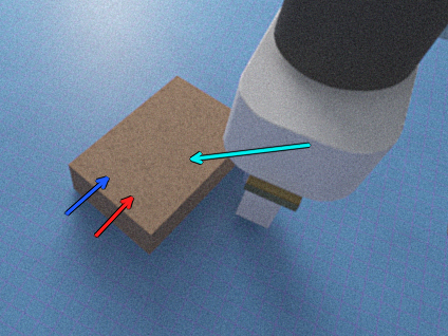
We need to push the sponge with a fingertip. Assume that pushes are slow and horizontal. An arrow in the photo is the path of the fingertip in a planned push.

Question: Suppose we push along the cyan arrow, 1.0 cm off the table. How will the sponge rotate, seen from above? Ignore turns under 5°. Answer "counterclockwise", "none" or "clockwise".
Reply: counterclockwise
